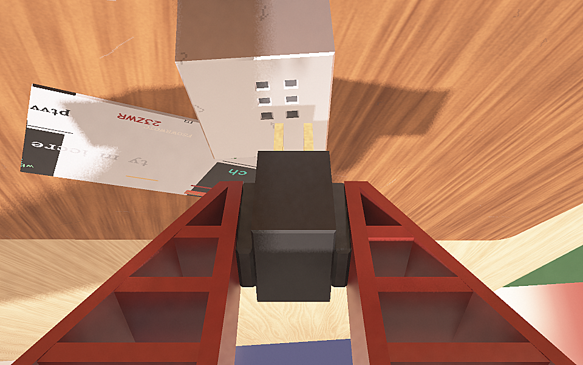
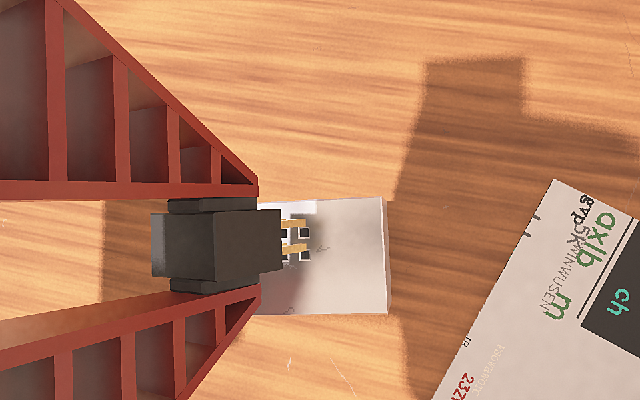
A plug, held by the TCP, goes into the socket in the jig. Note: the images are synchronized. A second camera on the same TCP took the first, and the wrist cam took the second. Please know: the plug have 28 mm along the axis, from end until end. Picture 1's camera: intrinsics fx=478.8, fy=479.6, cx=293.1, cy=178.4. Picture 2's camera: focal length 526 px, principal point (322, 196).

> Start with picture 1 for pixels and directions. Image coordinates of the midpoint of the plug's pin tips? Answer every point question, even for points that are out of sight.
(293, 149)
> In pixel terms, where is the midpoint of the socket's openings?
(278, 101)
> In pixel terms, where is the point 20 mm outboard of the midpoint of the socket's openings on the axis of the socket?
(283, 201)
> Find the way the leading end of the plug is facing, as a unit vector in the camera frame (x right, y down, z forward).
[0.00, -0.67, 0.74]
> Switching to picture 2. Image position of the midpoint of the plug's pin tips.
(283, 234)
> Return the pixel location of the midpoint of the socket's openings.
(282, 244)
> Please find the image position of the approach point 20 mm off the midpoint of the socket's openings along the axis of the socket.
(256, 247)
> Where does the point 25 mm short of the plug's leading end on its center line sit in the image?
(192, 244)
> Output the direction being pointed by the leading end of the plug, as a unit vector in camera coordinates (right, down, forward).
[0.57, -0.01, 0.83]
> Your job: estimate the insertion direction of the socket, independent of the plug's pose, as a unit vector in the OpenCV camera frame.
[0.17, 0.06, 0.98]
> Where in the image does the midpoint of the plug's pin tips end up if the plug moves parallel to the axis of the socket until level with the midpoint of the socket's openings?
(293, 234)
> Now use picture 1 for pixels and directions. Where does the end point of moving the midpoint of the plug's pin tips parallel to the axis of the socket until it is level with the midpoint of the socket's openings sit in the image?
(290, 107)
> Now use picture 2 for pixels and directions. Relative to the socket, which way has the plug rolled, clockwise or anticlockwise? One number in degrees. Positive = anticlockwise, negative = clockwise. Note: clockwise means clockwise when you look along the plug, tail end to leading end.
-2
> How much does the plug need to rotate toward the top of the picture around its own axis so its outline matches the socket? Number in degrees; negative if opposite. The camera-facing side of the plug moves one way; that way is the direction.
2
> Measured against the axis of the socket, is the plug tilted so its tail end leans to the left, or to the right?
Left
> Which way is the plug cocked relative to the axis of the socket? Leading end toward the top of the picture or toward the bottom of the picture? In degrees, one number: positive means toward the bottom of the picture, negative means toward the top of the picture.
-4
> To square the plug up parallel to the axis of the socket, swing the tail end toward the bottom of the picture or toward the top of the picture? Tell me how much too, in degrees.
Up, 4°
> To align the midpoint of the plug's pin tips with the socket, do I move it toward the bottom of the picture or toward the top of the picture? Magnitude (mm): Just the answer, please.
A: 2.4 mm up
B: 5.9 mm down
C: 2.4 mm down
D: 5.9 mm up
C
